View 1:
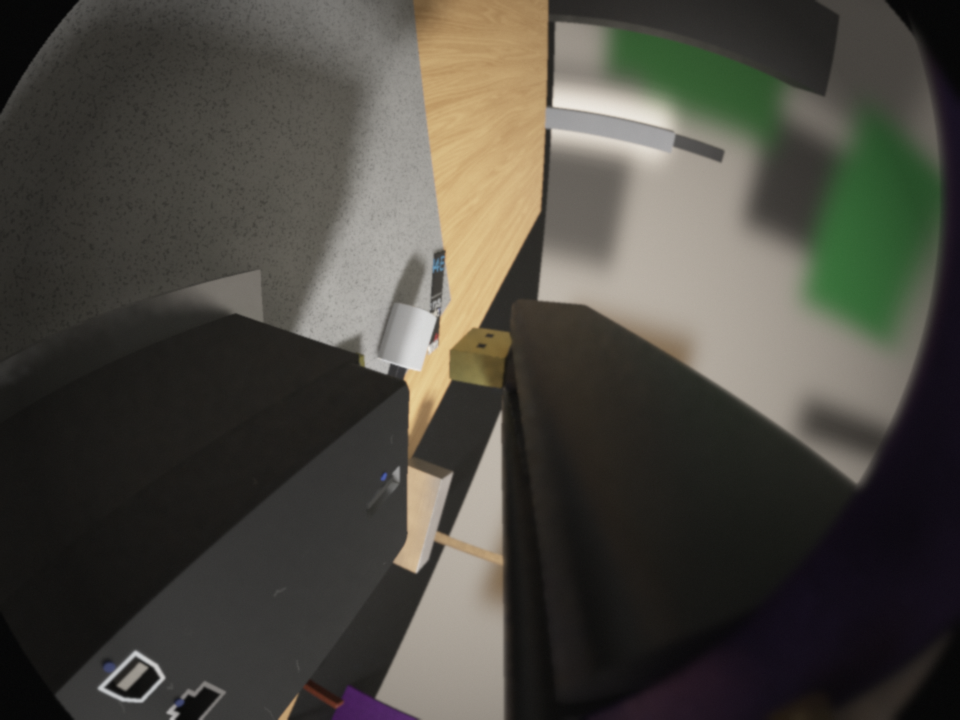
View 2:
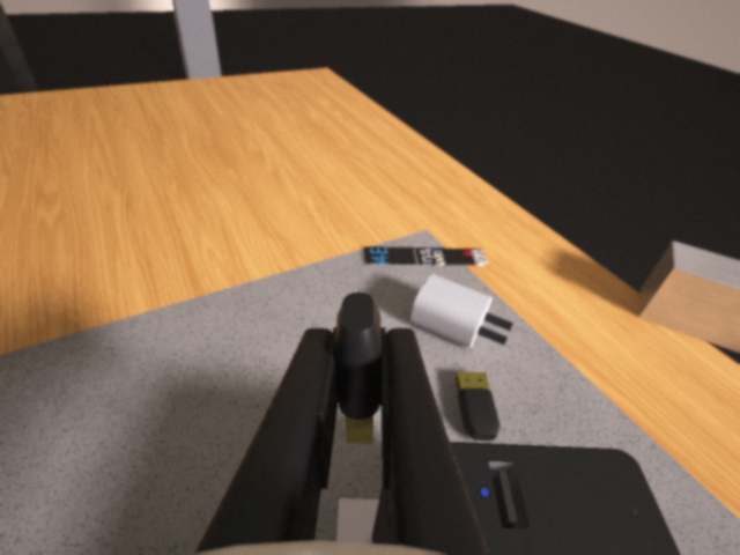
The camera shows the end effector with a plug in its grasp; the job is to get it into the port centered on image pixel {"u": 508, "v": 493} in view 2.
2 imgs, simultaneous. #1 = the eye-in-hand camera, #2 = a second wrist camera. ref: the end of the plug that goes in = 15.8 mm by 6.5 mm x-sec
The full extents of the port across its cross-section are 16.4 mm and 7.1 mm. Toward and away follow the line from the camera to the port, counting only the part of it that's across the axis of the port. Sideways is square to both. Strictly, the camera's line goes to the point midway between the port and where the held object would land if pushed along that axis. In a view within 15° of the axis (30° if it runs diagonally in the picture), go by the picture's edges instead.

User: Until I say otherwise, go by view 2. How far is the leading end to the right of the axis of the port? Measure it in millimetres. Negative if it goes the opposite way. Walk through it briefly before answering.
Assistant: Leading end at (360, 416), port at (508, 493)
Gap along the axis ≈ 12.1 mm
Pushed straight in, it lands at (358, 439)
Its miss has a component of 160.0 px to the left
Scale that way ≈ 3.9 px/mm
Offset = 160.0 / 3.9 = 41.0 mm
Answer: -41.0
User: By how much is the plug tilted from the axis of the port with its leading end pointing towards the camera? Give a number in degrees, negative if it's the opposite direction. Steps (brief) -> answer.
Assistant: Leading end at (360, 416)
30 mm back along its center line: (358, 332)
If it were straight, that would be at (369, 340)
The difference has a component of 4.0 px further from the camera
At about 3.77 px/mm, that's 4.0 / 3.77 = 1.1 mm
Its tail end leans asin(1.1 / 30) = 2° that way, so its leading end points nearer to the camera
Answer: 2
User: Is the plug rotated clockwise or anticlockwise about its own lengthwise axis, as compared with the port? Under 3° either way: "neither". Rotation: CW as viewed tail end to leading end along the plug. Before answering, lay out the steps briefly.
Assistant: Across its leading end, its midline runs from (348, 416) to (373, 416)
Matched to the port, that would run from (348, 416) to (373, 416)
So it's rolled about 0°
Answer: neither
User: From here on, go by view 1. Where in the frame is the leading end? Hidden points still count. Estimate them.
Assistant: (461, 350)
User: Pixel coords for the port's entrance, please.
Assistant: (384, 492)
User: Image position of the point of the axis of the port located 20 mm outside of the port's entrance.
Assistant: (453, 522)
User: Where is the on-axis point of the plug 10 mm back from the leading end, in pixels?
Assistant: (505, 358)
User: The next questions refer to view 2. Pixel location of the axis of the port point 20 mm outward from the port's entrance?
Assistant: (533, 457)
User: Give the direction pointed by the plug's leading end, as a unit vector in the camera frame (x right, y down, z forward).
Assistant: [0.00, 0.79, 0.61]
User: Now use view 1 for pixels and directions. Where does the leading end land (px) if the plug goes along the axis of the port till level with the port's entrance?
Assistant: (413, 337)
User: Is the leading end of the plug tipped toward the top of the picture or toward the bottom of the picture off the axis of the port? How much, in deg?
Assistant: down, 6°
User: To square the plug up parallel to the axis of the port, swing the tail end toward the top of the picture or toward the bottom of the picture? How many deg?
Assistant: down, 6°
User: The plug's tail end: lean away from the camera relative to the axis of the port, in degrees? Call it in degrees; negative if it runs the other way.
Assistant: 0
